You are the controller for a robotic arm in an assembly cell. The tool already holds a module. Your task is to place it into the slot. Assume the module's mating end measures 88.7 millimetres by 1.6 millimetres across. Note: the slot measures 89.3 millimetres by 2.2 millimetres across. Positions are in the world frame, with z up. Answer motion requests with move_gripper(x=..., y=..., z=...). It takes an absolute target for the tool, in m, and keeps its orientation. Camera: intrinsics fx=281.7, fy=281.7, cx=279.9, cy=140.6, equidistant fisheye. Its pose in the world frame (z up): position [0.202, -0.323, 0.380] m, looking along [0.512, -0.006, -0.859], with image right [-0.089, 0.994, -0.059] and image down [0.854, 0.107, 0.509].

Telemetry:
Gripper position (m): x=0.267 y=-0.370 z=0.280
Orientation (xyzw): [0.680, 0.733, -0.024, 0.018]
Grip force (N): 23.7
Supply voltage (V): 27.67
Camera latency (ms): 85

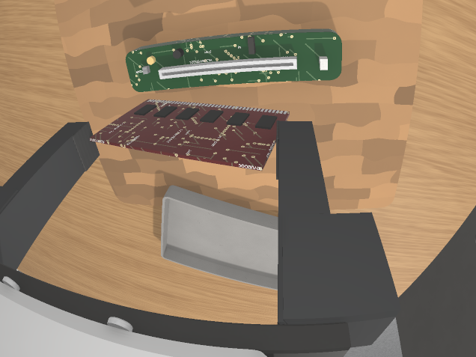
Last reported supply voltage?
27.67 V

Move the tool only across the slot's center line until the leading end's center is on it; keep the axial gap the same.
move_gripper(x=0.255, y=-0.371, z=0.280)
